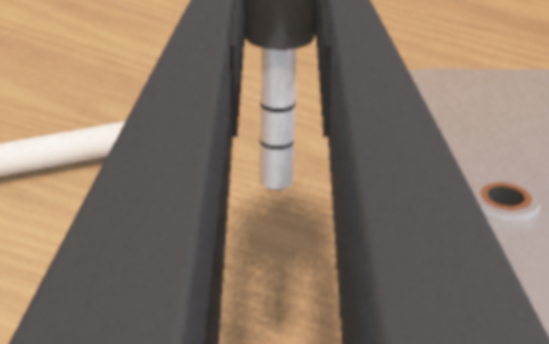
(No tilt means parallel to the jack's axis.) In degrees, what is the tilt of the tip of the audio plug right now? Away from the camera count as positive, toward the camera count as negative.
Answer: -2°
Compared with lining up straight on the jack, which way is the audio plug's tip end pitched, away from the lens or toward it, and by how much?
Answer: Toward the lens, 2°
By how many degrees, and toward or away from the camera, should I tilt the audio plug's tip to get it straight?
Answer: 2 degrees, away from the camera.
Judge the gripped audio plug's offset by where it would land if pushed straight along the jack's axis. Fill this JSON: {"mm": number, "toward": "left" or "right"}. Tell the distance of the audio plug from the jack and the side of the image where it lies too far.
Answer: {"mm": 43.0, "toward": "left"}
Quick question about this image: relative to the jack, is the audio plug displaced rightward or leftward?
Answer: It's displaced leftward.
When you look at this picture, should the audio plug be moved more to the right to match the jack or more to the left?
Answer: right
